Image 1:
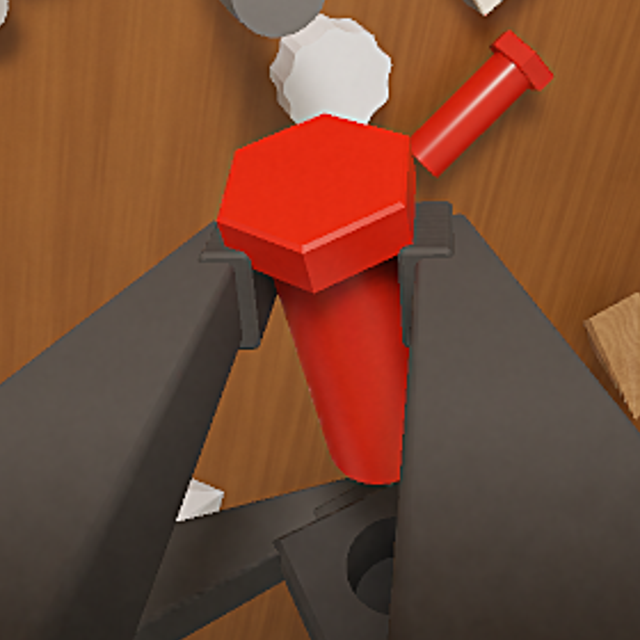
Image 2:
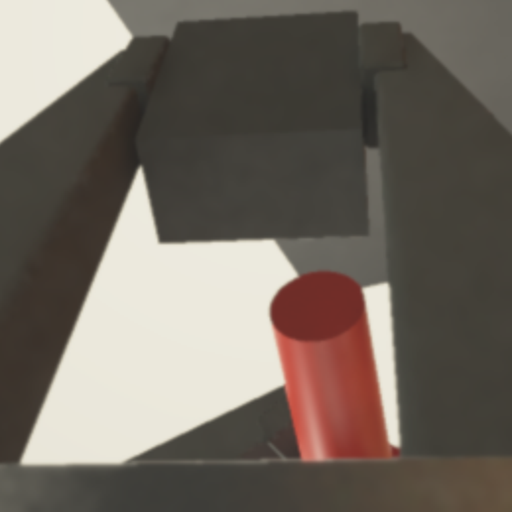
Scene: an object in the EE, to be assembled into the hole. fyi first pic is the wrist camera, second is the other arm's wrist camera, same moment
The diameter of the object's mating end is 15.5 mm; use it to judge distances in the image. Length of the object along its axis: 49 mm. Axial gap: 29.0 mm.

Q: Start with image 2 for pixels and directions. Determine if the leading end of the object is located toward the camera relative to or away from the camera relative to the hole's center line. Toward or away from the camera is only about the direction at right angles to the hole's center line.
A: away

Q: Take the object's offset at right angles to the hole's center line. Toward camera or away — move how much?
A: 1.3 mm toward the camera.
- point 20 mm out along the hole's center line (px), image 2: (282, 272)
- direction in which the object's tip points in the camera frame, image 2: [-0.16, -0.89, -0.42]
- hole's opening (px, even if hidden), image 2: (268, 167)
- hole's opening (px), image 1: (397, 564)
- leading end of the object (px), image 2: (316, 304)
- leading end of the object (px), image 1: (381, 436)
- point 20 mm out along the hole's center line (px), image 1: (388, 499)
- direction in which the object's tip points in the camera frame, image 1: [0.18, 0.74, 0.65]
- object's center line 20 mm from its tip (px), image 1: (358, 344)

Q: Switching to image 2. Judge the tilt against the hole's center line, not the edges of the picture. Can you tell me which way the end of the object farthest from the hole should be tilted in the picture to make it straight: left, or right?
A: Left

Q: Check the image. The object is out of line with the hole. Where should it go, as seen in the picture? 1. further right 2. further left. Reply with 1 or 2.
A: 2

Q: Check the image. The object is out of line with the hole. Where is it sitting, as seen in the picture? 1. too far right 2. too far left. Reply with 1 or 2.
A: 1
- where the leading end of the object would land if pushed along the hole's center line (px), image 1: (395, 536)
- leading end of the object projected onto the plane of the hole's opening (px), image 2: (300, 157)

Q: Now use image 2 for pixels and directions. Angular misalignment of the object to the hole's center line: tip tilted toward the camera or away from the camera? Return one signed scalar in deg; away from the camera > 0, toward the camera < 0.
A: 4

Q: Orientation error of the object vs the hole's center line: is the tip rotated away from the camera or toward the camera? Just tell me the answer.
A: away

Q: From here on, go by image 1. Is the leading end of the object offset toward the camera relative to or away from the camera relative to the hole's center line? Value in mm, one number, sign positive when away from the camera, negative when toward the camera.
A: 4.8

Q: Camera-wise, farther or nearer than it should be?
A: Farther
